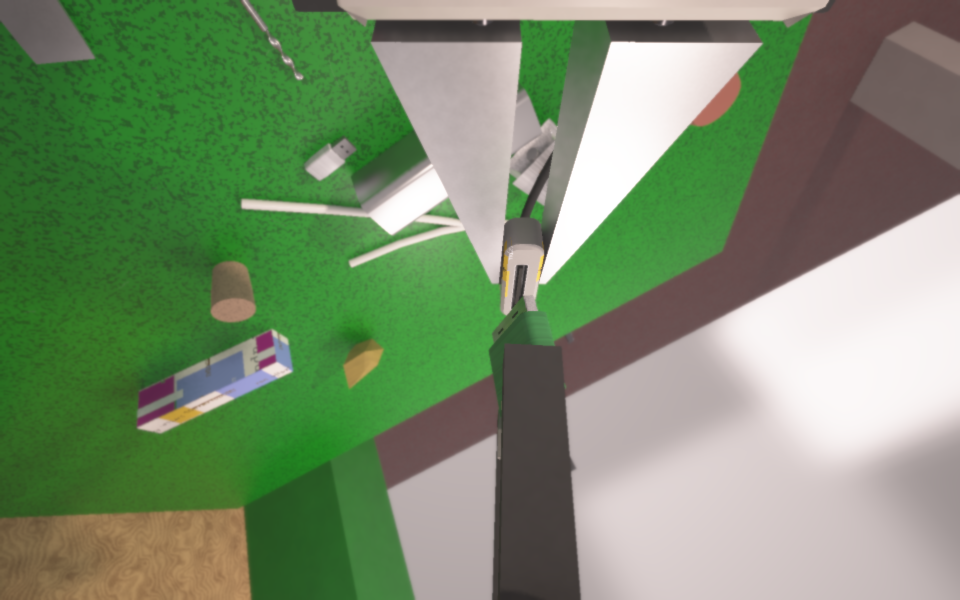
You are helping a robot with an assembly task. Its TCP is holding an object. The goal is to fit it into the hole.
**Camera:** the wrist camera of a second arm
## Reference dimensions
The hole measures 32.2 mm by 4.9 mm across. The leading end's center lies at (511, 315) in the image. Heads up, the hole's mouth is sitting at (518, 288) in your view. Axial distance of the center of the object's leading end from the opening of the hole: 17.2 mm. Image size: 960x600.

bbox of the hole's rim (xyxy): [510, 264, 528, 309]
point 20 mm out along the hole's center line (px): (521, 328)
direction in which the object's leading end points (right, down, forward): [-0.16, -0.87, 0.48]
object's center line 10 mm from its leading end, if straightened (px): (512, 337)
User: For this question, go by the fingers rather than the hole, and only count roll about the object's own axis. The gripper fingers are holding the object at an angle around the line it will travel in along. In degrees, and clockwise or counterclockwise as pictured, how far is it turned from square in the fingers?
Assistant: 19 degrees, clockwise
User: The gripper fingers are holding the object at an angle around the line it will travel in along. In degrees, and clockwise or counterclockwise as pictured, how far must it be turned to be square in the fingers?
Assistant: 19 degrees, counterclockwise
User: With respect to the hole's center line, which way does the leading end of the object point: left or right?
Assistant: left
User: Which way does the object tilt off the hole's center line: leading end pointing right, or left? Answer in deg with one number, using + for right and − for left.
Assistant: -8
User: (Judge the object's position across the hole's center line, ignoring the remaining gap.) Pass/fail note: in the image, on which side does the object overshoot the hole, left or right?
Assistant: Left
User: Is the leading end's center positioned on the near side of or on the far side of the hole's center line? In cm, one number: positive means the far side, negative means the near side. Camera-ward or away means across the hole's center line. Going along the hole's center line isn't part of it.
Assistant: -0.6
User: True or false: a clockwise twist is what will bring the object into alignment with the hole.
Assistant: False
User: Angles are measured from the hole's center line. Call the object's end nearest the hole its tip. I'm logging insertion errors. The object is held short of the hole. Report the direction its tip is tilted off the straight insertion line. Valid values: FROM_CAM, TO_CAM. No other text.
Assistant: TO_CAM
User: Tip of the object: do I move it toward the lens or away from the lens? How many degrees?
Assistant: Away from the lens, 7°
